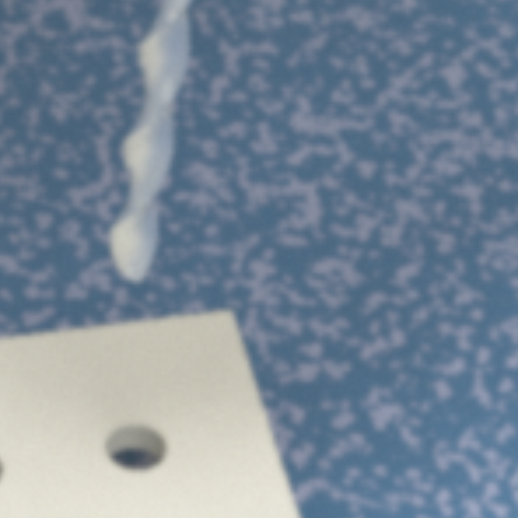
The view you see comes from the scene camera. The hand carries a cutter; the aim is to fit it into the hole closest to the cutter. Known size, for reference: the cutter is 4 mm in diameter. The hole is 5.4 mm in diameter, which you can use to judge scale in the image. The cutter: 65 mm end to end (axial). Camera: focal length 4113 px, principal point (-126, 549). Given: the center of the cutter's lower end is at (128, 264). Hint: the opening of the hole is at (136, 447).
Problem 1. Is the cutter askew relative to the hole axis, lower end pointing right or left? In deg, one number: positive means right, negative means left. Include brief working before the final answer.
Lower end at (128, 264)
20 mm back along its center line: (158, 86)
If it were straight, that would be at (142, 86)
The difference has a component of 15.2 px right
At about 12.78 px/mm, that's 15.2 / 12.78 = 1.2 mm
Its upper end leans asin(1.2 / 20) = 3° that way, so its lower end points left
Final answer: -3
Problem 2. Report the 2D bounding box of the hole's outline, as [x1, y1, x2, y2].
[105, 424, 167, 471]
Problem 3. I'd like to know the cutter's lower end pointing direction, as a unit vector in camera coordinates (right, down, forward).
[-0.07, 0.65, 0.76]
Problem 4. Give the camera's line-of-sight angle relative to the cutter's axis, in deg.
45 deg
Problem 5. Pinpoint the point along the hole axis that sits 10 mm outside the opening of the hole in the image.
(143, 368)
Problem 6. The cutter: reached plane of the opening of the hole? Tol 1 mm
No
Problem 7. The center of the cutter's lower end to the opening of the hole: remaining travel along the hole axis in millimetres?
22.5 mm
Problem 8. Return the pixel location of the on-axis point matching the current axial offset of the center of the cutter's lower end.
(152, 264)
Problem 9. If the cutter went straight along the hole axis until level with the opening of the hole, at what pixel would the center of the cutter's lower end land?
(113, 448)
